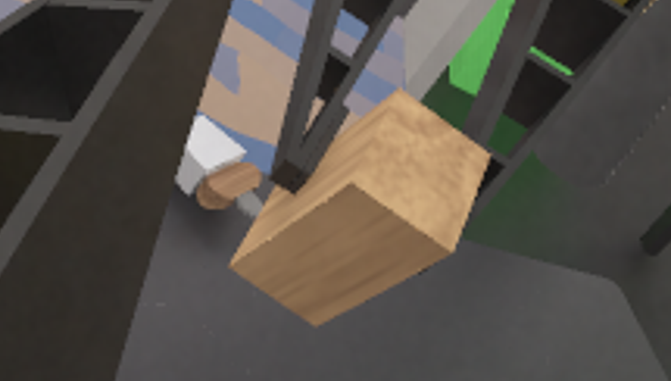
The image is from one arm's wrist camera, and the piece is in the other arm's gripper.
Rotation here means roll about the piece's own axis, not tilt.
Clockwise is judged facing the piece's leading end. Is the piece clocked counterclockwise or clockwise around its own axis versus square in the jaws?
clockwise

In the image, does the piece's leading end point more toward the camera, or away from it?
toward
